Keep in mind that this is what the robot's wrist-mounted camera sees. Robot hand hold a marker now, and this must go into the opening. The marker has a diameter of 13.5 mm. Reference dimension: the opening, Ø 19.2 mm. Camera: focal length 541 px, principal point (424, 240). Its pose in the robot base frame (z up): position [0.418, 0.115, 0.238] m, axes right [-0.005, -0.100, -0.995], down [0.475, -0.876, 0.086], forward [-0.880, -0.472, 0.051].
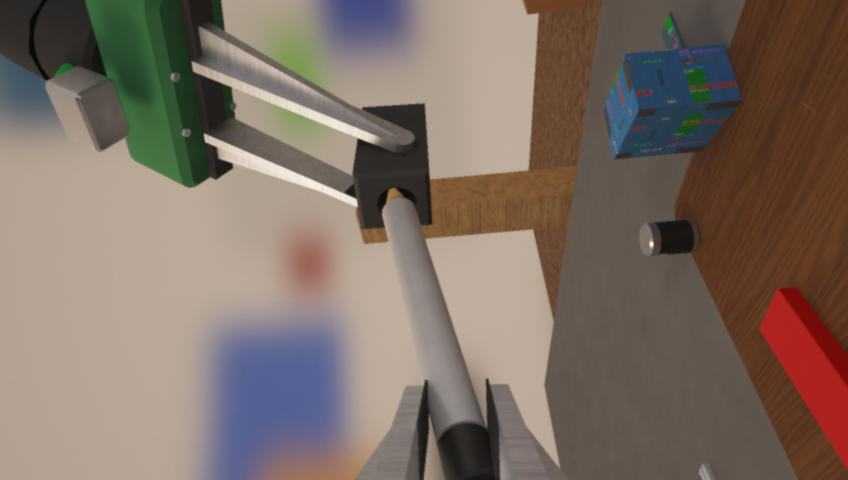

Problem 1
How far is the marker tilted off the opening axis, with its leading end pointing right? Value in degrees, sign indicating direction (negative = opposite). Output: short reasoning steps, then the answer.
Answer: Leading end at (391, 186)
50 mm back along its center line: (411, 257)
If it were straight, that would be at (388, 260)
The difference has a component of 22.8 px right
At about 2.76 px/mm, that's 22.8 / 2.76 = 8.3 mm
Its rear end leans asin(8.3 / 50) = 10° that way, so its leading end points left
Final answer: -10

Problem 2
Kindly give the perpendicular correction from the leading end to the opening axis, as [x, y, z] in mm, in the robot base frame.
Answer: [-2.9, -16.6, -0.3]

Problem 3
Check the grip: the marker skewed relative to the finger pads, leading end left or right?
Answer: Left

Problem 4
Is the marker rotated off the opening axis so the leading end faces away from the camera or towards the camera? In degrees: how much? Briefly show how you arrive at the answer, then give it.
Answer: Leading end at (391, 186)
50 mm back along its center line: (411, 257)
If it were straight, that would be at (388, 260)
The difference has a component of 2.2 px towards the camera
At about 2.11 px/mm, that's 2.2 / 2.11 = 1.0 mm
Its rear end leans asin(1.0 / 50) = 1° that way, so its leading end points away from the camera
Final answer: 1° away

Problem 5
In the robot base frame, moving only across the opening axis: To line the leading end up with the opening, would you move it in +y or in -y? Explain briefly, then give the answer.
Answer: Move right ≈ 2.9 mm, along [-0.04, -0.15, -0.99]
Move away from the camera ≈ 16.6 mm, along [-0.17, -0.97, 0.16]
y: 2.9 × -0.15 + 16.6 × -0.97 = -16.5 mm
Final answer: -y

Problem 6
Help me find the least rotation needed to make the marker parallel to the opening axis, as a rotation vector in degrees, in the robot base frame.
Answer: [-2, -9, 0]

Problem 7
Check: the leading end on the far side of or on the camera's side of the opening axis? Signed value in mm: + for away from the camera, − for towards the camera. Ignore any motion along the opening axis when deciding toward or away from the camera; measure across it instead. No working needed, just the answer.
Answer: -16.6

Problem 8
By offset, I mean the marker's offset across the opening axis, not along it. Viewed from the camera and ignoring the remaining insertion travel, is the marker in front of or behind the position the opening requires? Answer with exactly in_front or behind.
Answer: in_front

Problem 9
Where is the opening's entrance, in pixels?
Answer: (397, 204)

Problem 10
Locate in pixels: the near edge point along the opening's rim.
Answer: (398, 187)

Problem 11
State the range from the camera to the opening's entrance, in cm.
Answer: 25.4 cm

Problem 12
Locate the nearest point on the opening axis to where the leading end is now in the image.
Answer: (397, 217)

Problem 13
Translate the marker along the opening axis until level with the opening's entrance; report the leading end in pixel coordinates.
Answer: (392, 173)
